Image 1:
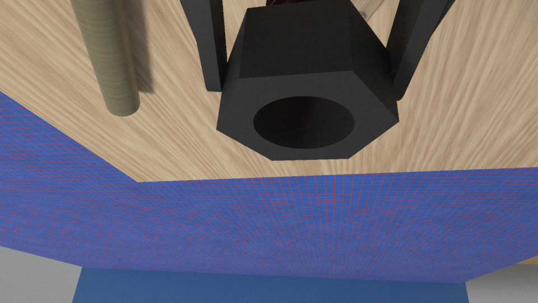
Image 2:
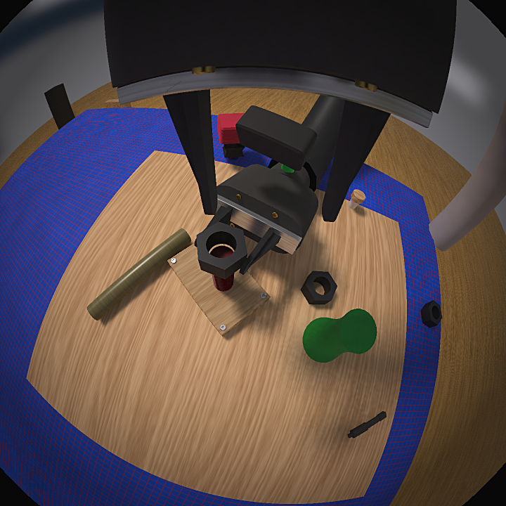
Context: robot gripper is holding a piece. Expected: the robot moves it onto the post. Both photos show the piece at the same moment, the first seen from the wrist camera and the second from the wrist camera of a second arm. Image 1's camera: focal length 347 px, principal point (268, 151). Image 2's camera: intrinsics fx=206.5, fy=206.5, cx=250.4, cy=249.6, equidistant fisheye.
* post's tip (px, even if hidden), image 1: (304, 55)
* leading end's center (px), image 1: (304, 60)
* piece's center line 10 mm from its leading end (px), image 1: (303, 97)
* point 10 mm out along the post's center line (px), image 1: (303, 92)
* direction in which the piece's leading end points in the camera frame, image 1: [0.06, -0.89, 0.45]
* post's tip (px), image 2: (222, 256)
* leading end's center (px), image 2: (221, 255)
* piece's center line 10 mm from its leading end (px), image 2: (221, 249)
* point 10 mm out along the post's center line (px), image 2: (221, 250)
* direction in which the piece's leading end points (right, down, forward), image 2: [-0.10, 0.48, 0.87]
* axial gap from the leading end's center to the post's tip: 1.3 mm
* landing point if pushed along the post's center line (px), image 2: (221, 256)
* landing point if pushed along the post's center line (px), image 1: (304, 56)

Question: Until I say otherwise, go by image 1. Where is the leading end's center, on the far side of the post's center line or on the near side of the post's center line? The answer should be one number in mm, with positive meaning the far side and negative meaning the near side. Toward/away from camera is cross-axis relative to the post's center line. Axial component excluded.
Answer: 0.1

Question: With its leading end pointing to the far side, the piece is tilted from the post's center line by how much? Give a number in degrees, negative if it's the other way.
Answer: 0
